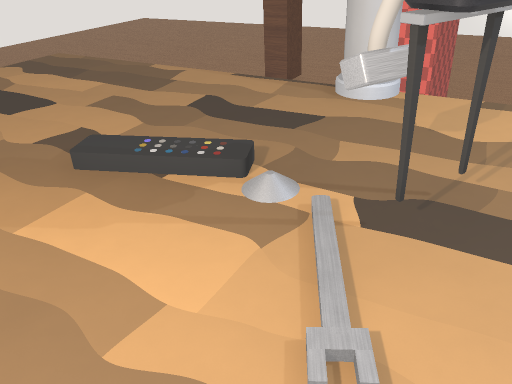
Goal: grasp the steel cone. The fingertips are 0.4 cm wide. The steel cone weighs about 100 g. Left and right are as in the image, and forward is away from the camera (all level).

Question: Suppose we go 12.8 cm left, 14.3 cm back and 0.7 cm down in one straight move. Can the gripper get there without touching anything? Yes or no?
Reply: Yes
